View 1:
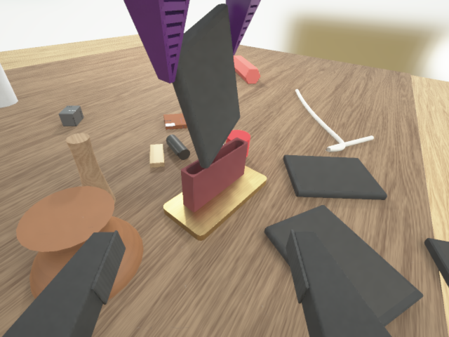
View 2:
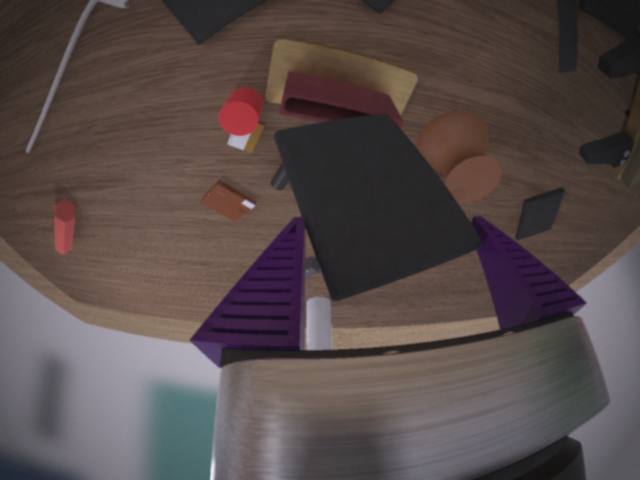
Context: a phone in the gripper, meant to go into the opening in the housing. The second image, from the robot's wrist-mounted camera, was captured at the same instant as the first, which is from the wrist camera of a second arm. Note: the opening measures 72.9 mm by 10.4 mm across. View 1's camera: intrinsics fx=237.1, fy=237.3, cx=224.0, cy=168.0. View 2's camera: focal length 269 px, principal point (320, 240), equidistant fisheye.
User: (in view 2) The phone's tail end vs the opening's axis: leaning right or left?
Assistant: Right

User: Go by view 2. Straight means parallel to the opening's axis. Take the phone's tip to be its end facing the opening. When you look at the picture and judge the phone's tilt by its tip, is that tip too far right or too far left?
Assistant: The tip is too far left.

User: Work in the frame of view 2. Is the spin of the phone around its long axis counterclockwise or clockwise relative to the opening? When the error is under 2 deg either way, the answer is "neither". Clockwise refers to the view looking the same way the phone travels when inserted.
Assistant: Counterclockwise

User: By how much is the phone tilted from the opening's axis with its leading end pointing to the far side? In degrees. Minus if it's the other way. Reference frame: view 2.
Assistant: -7

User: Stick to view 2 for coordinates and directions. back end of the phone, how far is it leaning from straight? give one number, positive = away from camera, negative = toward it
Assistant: +7°

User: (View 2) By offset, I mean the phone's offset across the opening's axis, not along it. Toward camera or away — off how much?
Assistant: 1.7 mm toward the camera.

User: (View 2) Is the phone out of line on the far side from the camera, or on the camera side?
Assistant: On the camera side, 1.7 mm.
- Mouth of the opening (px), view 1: (217, 154)
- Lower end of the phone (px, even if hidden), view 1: (222, 139)
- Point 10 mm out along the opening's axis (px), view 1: (218, 145)
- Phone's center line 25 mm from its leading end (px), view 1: (217, 118)
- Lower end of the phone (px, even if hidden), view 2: (334, 125)
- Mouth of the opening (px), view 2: (343, 115)
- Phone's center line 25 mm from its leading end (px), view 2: (351, 151)
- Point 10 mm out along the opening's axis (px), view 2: (345, 123)
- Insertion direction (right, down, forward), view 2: [-0.02, -0.82, 0.57]
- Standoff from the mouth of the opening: 12.7 mm
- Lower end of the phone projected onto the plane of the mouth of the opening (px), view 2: (333, 114)
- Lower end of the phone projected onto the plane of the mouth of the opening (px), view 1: (221, 151)
